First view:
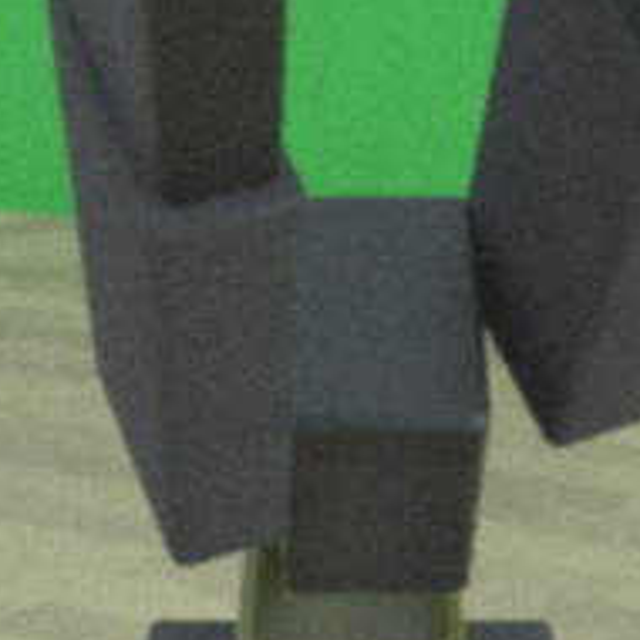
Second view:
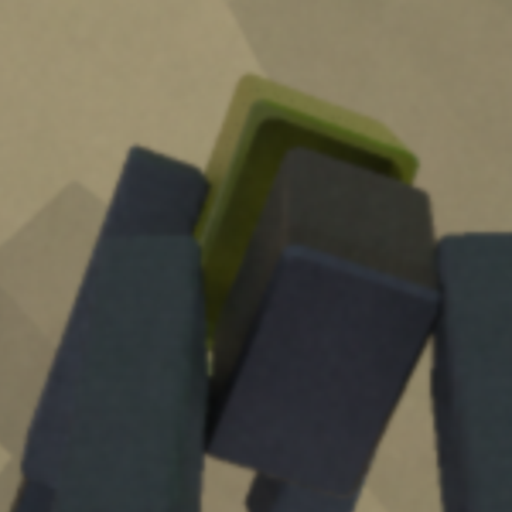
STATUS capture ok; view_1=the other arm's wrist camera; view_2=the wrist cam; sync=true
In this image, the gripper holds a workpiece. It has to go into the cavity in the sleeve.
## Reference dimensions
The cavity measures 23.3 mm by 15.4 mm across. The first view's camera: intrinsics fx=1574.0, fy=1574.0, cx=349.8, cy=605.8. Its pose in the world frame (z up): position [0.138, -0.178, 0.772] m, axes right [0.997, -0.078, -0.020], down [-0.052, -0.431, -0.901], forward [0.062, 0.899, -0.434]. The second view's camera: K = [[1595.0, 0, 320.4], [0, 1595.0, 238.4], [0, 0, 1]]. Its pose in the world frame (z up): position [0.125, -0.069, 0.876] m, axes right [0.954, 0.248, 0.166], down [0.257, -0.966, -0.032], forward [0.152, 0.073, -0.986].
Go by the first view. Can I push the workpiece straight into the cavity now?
No. Tilt the workpiece's rear end 16 degrees further from the camera, pivoting on its leading end. Move the workpiece 2 mm to the left and 1 mm nearer to the camera. Then push it straight in.
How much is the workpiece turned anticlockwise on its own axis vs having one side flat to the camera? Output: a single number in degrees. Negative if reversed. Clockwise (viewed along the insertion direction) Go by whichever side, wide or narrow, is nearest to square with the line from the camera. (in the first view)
3
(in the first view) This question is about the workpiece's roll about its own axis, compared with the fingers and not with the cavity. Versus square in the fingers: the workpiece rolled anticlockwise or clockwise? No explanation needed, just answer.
clockwise
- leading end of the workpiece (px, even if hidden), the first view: (373, 482)
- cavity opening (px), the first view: (350, 555)
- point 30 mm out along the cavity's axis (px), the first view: (350, 219)
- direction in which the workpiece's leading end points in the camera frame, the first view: [-0.01, 0.55, 0.83]
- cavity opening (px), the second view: (293, 247)
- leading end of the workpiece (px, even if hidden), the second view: (320, 264)
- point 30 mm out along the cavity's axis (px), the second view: (324, 326)
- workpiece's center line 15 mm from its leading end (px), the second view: (320, 347)
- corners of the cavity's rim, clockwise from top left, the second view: (262, 111), (408, 165), (323, 378), (180, 329)
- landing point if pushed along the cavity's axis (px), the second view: (313, 249)
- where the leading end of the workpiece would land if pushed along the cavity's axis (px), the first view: (372, 551)
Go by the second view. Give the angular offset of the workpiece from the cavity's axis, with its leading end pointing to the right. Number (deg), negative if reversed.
5
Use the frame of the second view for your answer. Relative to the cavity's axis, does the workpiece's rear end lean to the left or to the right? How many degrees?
5 degrees left
